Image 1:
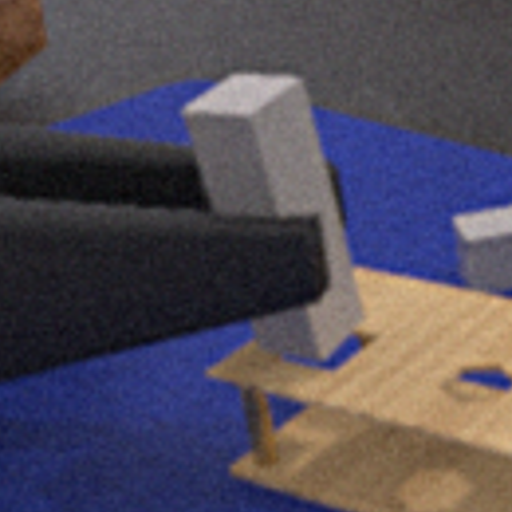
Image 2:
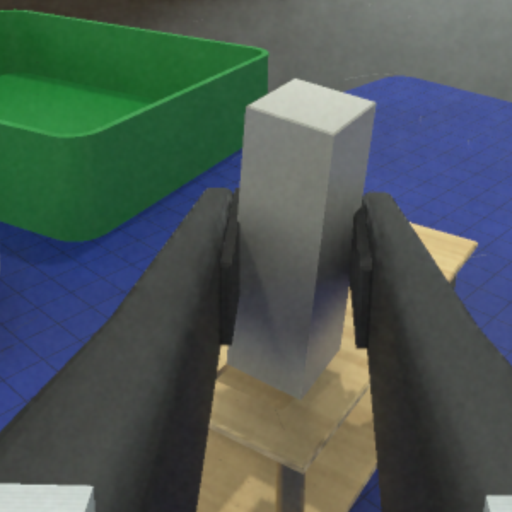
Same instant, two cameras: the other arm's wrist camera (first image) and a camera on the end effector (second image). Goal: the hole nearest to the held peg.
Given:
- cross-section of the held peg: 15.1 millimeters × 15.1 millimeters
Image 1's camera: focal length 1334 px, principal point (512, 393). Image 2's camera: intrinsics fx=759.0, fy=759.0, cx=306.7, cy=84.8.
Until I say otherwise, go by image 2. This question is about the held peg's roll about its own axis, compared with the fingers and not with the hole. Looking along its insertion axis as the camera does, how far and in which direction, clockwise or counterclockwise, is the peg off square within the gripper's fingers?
It's 28.4° clockwise off square in the fingers.

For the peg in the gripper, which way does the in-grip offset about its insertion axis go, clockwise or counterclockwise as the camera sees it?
clockwise

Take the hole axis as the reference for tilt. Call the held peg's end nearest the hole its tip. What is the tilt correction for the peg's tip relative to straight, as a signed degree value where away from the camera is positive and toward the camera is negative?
-4.8°

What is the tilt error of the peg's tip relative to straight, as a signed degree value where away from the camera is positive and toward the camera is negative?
+4.8°

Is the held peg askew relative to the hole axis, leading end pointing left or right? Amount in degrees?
left, 3.9°

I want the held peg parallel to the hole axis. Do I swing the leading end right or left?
right

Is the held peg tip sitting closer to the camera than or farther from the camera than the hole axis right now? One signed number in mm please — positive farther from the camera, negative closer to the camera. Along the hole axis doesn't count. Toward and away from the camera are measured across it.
-1.7

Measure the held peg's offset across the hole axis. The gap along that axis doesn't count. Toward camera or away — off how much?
1.7 mm toward the camera.

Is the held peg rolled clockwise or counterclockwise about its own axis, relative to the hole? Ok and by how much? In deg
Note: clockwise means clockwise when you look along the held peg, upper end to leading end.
counterclockwise, 2.2°

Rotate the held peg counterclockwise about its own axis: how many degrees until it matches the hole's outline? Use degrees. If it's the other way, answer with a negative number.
-2.2

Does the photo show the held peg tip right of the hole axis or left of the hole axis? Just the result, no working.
right

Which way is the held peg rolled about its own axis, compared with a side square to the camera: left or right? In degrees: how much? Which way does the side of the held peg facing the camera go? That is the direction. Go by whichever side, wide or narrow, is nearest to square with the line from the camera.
left, 25.6°
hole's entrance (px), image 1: (326, 346)
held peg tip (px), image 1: (313, 335)
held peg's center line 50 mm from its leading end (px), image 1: (242, 95)
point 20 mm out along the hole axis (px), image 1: (310, 254)
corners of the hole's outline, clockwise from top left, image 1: (271, 356), (319, 321), (381, 336), (333, 372)
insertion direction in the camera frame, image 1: [0.08, 0.85, 0.52]
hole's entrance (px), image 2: (269, 369)
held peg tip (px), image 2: (284, 357)
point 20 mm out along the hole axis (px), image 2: (271, 274)
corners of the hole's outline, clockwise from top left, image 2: (210, 378), (258, 333), (326, 361), (282, 410)
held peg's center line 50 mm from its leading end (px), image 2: (312, 106)
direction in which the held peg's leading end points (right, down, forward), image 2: [-0.10, 0.92, 0.38]
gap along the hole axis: 4.0 mm
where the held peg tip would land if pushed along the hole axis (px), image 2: (284, 375)
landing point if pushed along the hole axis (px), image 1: (316, 353)

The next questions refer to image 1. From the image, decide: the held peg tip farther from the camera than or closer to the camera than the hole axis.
closer

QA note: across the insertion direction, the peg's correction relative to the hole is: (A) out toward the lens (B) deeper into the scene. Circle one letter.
B
